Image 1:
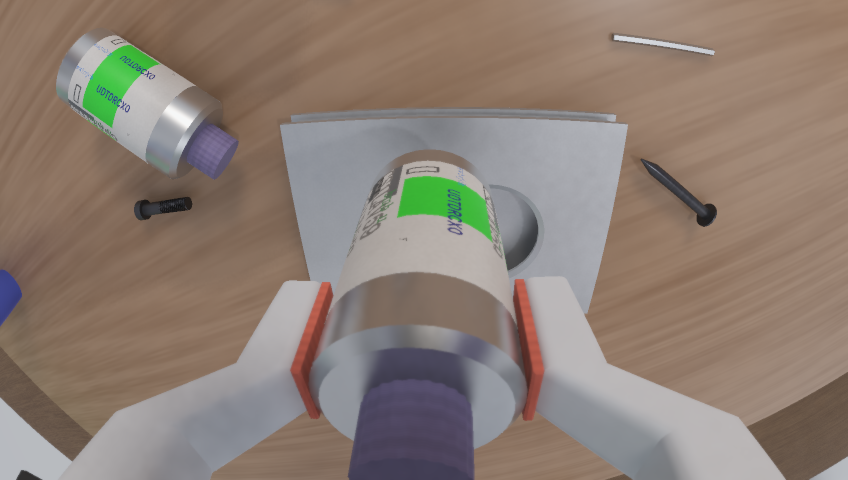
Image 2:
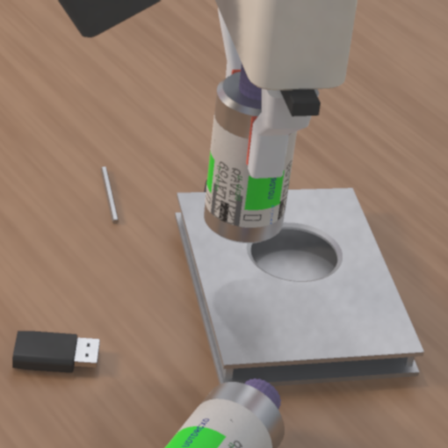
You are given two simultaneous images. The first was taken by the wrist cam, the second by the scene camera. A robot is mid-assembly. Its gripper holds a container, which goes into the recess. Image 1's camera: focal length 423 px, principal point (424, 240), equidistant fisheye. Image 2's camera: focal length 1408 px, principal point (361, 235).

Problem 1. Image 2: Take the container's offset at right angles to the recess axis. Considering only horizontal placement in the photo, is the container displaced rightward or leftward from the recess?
It's displaced leftward.
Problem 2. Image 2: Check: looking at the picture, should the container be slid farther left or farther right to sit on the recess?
Farther right
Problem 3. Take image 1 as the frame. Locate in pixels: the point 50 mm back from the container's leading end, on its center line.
(421, 344)
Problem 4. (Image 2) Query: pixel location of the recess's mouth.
(294, 251)
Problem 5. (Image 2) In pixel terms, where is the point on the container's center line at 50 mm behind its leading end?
(256, 120)
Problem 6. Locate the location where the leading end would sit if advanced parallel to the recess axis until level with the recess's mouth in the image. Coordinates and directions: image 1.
(433, 160)
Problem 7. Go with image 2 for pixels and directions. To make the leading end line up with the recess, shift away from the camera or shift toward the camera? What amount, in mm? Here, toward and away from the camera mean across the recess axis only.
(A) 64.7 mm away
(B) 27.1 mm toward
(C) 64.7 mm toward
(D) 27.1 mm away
D
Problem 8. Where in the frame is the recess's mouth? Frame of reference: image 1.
(486, 237)
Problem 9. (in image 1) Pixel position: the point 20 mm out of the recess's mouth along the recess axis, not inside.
(491, 270)
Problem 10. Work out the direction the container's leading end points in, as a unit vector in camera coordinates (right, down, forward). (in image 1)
[0.05, -0.54, 0.84]
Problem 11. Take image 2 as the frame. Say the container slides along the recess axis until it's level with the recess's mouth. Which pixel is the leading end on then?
(235, 281)
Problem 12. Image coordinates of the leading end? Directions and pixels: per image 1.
(430, 204)
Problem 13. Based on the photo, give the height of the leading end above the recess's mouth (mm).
31.7 mm
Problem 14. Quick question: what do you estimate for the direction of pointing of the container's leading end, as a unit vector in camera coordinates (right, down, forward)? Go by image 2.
[-0.15, 0.80, 0.59]
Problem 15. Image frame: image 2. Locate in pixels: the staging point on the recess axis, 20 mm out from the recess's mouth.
(300, 215)
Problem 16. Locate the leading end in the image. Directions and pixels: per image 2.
(243, 222)
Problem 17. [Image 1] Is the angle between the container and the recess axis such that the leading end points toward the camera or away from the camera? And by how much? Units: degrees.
0 degrees
